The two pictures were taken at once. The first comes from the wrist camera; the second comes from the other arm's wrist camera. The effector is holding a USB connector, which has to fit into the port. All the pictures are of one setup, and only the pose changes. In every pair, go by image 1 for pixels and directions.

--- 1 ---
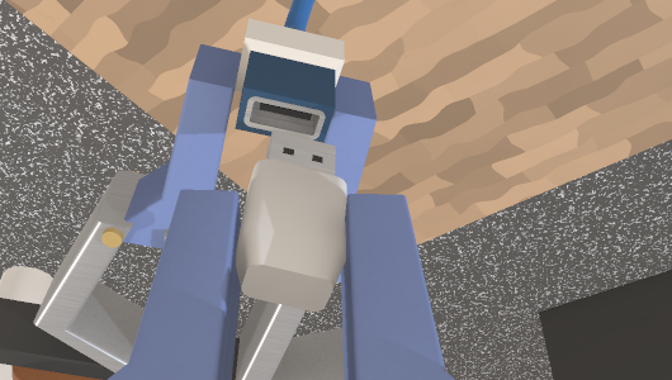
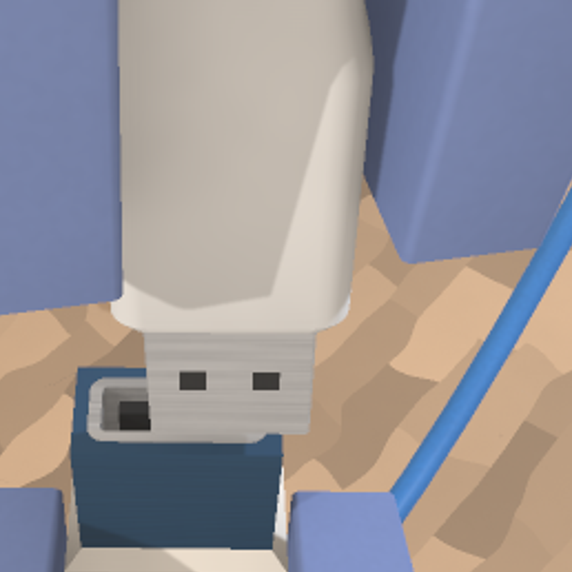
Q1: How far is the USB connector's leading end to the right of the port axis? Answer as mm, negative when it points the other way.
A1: 3.5

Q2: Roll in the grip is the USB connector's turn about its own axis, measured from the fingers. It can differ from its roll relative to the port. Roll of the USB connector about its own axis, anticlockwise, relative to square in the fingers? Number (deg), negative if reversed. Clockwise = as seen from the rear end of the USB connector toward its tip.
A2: -14.4

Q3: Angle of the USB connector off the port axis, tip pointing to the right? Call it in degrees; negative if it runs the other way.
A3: 1.6

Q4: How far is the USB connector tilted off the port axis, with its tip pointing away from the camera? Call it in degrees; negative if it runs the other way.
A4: 3.5

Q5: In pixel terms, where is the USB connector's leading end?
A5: (301, 146)

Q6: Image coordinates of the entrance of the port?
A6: (284, 118)

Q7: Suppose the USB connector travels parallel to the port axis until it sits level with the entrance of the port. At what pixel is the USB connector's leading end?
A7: (302, 136)

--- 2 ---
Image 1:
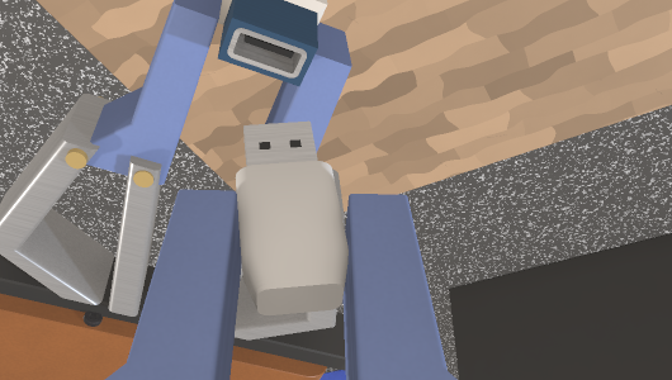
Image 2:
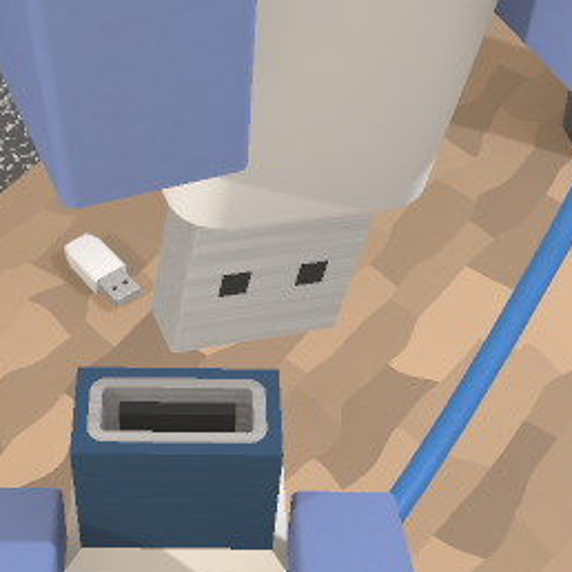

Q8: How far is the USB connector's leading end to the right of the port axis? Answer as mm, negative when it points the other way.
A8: 2.9

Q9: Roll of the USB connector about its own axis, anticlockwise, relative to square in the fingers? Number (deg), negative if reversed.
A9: -0.2

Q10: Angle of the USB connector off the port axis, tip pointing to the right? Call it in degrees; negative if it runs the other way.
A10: -7.9

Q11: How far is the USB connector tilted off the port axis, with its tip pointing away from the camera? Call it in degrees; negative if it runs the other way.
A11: -3.0

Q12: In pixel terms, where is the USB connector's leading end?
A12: (277, 131)

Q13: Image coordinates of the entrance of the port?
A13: (267, 53)

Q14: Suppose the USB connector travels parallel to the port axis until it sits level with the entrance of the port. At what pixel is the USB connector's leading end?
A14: (280, 82)

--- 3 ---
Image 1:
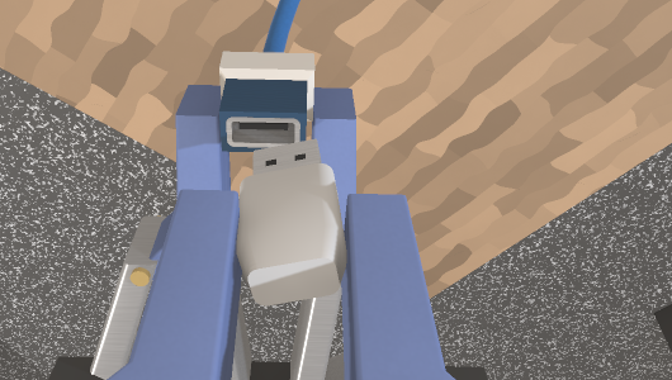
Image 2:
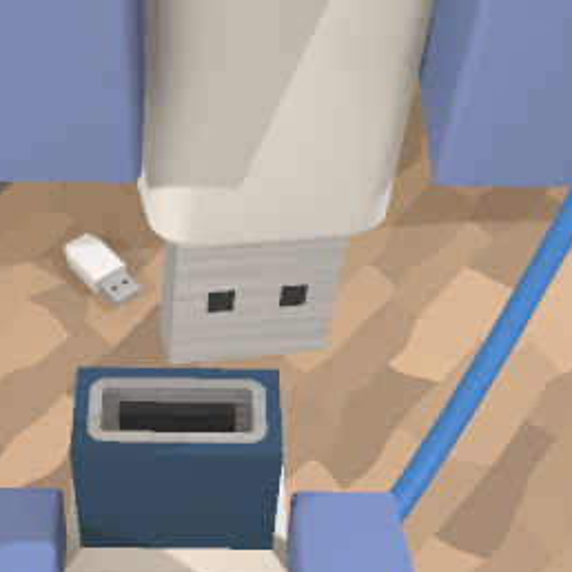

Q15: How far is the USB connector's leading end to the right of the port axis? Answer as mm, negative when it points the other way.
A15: 4.9

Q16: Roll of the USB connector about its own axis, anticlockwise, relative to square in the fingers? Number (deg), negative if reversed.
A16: 12.0

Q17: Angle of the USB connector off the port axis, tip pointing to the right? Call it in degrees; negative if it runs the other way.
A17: -2.9

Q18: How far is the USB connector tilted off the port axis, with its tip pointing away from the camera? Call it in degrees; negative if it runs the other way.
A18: 4.3

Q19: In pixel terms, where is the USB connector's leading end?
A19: (287, 154)

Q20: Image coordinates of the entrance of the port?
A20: (263, 132)

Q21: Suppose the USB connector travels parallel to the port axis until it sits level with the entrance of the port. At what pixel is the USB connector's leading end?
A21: (288, 132)

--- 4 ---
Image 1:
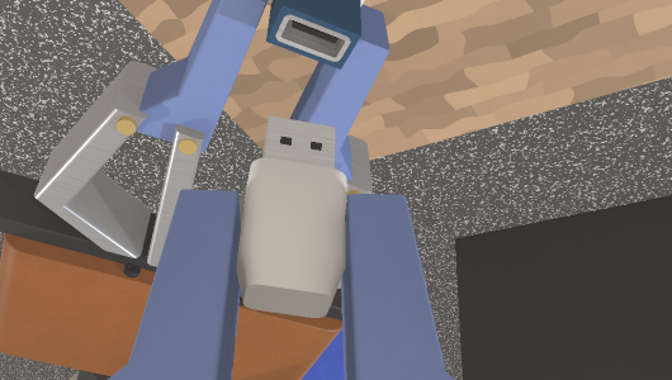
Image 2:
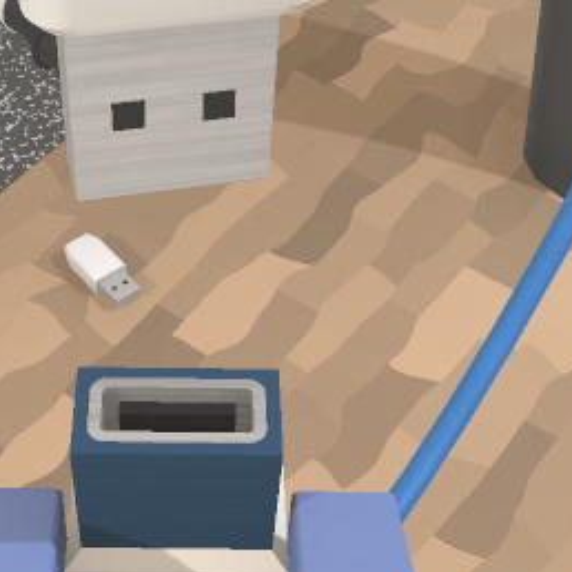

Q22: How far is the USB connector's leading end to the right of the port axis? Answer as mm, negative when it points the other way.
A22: -1.2

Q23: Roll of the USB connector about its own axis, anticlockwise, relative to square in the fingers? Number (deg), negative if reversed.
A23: -9.9

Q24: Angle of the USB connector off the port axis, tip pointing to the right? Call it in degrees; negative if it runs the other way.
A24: 0.0

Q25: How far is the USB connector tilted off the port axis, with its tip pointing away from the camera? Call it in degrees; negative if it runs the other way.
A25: 0.0

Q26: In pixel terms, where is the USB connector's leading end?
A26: (300, 129)

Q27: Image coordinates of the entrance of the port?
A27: (313, 38)

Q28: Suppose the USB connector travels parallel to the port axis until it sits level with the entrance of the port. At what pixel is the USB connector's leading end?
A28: (306, 44)

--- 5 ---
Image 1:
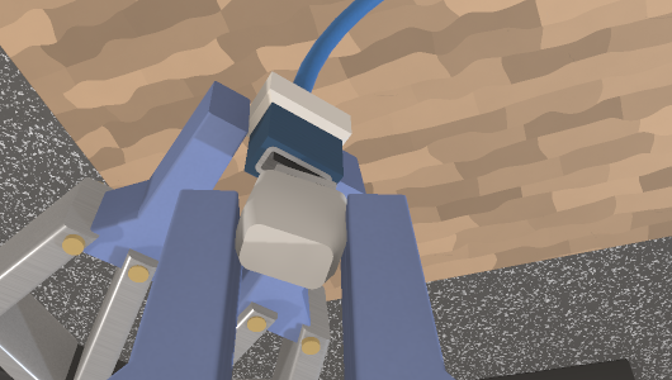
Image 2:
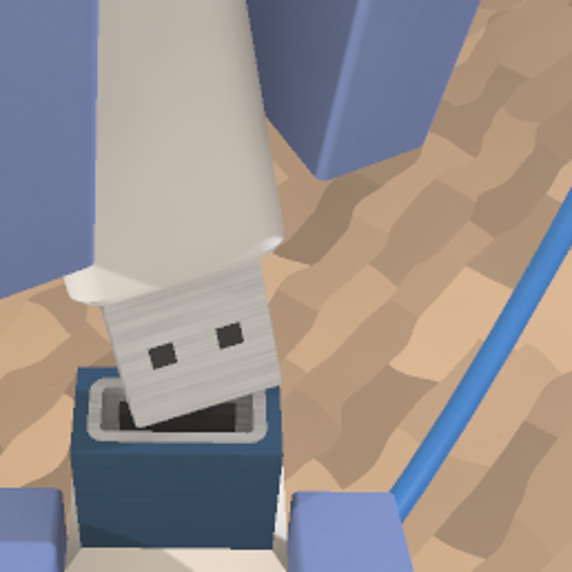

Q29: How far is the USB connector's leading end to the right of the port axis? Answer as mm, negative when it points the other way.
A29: 1.9

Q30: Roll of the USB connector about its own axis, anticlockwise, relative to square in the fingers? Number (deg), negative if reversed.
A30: -16.1

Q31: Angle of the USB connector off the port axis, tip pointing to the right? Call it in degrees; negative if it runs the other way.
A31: 3.6

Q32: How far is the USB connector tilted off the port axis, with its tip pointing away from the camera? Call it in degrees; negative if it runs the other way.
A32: 19.0

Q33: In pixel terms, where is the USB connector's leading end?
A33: (303, 183)

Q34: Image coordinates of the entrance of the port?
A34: (293, 173)

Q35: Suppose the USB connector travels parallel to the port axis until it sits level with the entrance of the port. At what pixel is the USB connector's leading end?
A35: (303, 178)
